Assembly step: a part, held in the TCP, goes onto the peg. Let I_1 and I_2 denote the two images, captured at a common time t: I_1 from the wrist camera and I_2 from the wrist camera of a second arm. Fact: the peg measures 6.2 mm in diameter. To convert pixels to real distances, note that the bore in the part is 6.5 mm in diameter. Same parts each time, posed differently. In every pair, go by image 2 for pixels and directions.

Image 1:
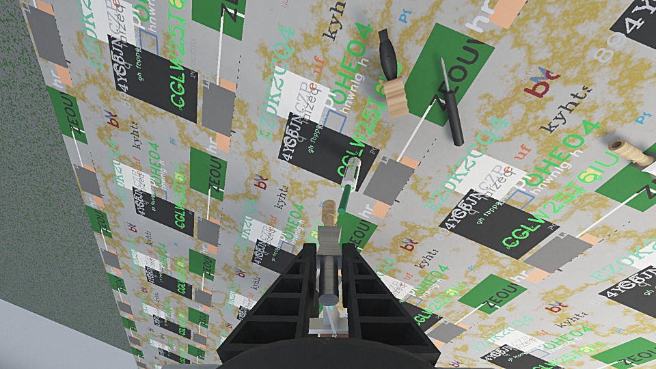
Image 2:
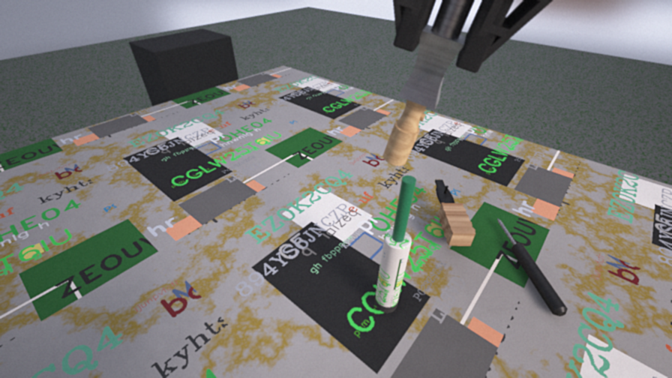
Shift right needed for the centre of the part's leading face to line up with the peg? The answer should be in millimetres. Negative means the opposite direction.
7.8

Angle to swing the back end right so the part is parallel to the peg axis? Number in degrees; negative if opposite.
-12

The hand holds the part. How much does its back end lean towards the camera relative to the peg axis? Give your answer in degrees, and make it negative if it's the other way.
1
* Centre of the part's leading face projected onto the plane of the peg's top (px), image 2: (393, 166)
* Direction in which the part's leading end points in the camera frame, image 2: [-0.20, 0.73, 0.66]
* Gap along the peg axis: 4.0 mm

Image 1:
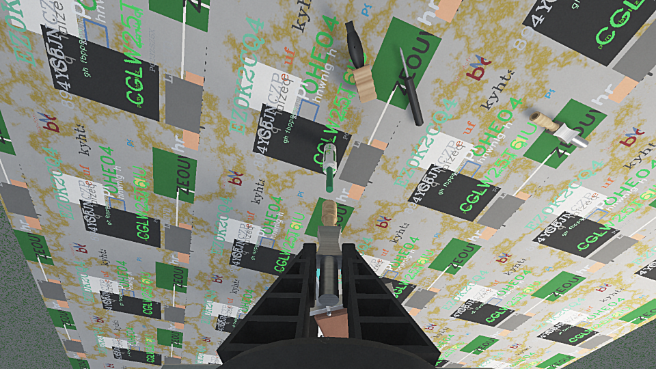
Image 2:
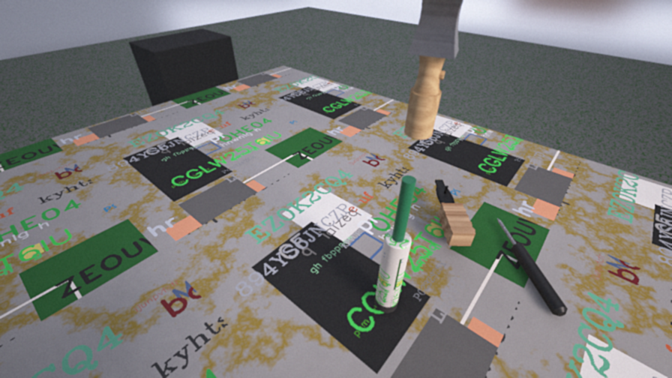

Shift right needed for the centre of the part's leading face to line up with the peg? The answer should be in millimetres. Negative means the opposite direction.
0.0

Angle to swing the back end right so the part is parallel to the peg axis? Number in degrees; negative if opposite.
0

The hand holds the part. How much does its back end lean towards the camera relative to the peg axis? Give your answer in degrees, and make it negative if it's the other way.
0
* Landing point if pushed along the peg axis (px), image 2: (409, 179)
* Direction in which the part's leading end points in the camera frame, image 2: [-0.01, 0.78, 0.62]
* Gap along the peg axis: 22.3 mm
